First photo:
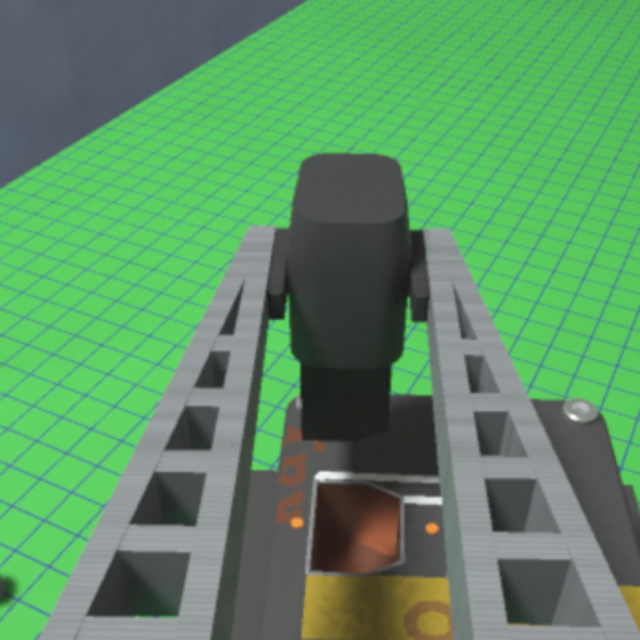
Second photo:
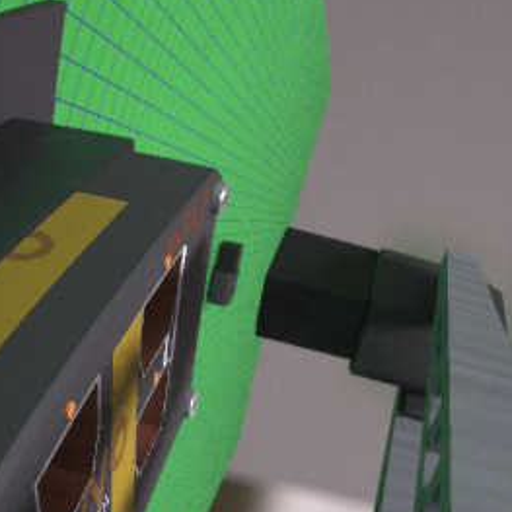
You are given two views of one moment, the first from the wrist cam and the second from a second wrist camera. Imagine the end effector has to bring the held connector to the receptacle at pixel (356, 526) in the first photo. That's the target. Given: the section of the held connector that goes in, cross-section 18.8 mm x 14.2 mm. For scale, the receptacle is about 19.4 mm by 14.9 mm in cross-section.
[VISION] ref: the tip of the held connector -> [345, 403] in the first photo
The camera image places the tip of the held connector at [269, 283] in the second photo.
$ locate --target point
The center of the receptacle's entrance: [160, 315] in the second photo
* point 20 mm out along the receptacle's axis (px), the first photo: [359, 444]
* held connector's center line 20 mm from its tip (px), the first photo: [347, 309]
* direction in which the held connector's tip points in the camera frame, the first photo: [-0.01, 0.75, 0.66]
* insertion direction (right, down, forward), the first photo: [-0.01, 0.75, 0.66]
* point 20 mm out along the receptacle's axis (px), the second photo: [276, 344]
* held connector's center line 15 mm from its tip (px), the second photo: [350, 304]
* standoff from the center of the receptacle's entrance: 1.5 cm
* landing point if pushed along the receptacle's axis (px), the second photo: [186, 263]
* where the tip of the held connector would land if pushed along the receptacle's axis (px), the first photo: [344, 465]
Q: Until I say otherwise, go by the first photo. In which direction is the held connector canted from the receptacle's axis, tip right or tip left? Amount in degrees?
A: 0°
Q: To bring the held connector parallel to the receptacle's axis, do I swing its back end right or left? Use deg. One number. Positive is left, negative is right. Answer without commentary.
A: 0
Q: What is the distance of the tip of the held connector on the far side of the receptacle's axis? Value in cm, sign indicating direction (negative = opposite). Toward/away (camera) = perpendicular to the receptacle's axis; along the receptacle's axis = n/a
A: 1.4
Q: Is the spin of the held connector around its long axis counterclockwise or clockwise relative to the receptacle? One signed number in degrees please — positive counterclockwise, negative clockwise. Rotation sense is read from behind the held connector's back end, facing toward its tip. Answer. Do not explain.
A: 2
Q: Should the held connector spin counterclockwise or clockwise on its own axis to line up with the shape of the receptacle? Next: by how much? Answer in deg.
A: 2° clockwise
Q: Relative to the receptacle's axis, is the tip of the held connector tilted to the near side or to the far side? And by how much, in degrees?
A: 0°
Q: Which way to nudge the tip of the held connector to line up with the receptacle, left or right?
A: right
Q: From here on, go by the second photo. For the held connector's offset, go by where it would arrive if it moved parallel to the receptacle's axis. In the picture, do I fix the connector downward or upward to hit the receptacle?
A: Fix it downward in the picture.
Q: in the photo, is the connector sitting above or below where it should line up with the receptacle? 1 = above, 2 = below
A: 1
